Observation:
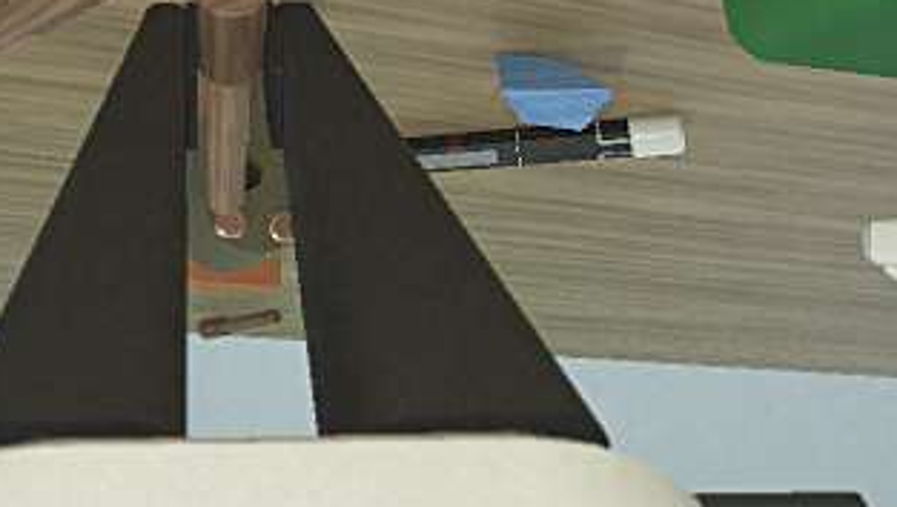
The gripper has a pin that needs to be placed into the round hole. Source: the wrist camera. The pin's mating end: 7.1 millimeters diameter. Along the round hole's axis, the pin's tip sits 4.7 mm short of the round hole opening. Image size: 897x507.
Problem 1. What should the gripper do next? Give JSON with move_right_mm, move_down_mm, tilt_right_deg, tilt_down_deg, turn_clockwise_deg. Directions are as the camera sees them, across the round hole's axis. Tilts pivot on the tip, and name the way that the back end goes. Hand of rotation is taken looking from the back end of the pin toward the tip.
{"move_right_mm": 5.5, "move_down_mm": -7.3, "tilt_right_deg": 14, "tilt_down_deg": 14, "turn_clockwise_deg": 0}
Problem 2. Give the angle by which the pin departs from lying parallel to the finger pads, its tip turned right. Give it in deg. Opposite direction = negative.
0
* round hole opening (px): [244, 171]
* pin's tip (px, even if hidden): [225, 199]
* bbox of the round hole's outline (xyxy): [226, 153, 262, 189]
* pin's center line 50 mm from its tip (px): [230, 47]
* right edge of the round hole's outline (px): [262, 172]
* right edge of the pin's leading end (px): [240, 199]
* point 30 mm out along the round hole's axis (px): [293, 127]
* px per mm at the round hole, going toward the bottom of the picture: 4.8
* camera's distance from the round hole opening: 21.4 cm
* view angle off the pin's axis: 28°
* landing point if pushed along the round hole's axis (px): [218, 205]
